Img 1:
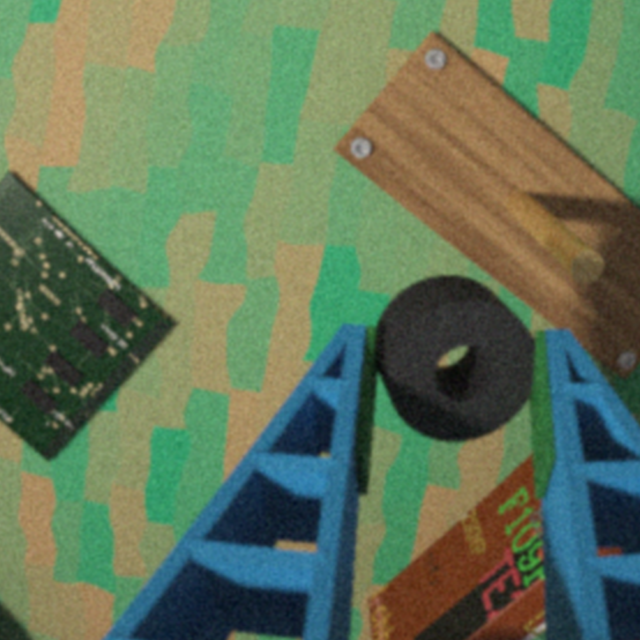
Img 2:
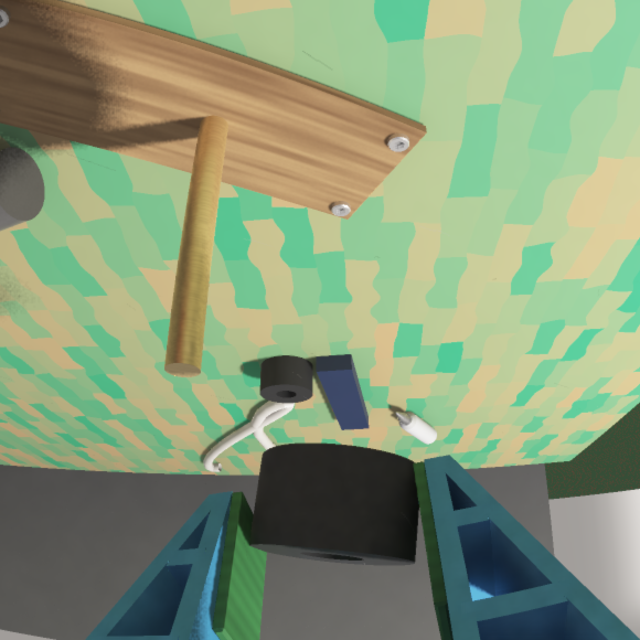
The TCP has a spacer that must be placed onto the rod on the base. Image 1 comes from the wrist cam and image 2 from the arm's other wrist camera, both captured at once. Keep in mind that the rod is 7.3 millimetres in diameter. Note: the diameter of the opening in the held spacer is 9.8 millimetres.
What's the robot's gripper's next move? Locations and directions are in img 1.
Tilt the spacer's tail end 7 degrees to the left, pivoting on its leading end. Move the spacer 32.8 mm to the right and 6.3 mm toward the top of the picture. Then push it straight on.
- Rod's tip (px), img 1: (587, 266)
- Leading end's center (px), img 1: (442, 341)
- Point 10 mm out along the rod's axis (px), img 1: (601, 280)
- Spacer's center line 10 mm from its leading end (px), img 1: (456, 362)
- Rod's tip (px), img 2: (182, 370)
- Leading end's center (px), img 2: (341, 464)
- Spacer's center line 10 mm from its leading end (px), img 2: (335, 526)
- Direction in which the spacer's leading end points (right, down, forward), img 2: [0.11, -0.88, 0.46]
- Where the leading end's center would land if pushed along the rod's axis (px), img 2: (339, 339)
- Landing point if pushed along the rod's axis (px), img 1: (429, 303)
